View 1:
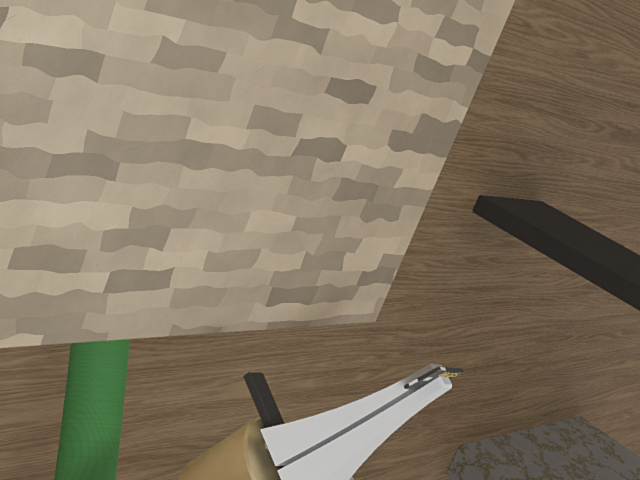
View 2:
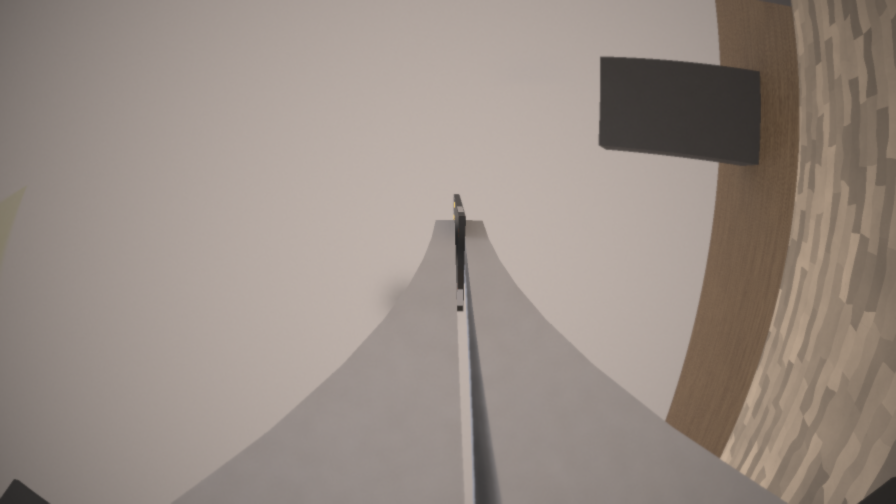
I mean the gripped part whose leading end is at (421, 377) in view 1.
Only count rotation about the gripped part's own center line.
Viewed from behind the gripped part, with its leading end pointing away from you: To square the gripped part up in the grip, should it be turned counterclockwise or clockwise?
clockwise
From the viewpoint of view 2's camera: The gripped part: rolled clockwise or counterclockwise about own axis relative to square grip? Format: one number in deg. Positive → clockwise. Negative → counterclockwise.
-3
